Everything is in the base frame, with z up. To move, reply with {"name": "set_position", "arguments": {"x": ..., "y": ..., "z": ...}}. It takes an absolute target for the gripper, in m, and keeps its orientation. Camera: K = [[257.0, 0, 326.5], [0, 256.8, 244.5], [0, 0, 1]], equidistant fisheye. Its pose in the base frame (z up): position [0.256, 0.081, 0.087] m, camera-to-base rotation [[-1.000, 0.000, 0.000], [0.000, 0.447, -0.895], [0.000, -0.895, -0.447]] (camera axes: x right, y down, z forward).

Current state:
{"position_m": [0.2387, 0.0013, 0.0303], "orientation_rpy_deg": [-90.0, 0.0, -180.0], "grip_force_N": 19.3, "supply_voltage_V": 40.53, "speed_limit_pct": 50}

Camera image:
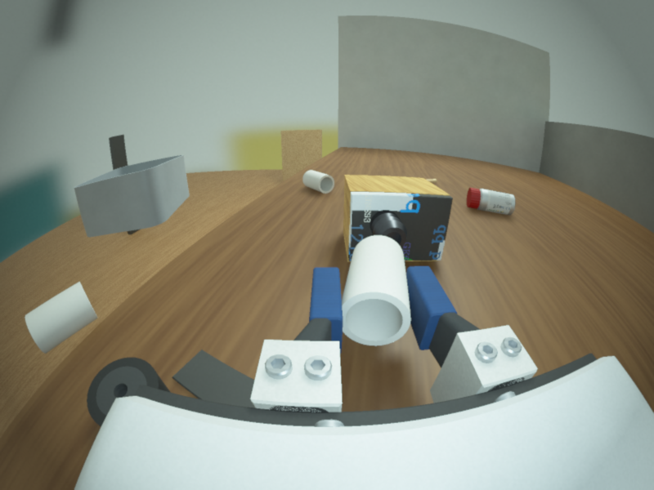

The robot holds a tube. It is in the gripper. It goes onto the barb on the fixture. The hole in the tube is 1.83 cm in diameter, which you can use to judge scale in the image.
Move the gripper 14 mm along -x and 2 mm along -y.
{"name": "set_position", "arguments": {"x": 0.2247, "y": -0.0007, "z": 0.0303}}
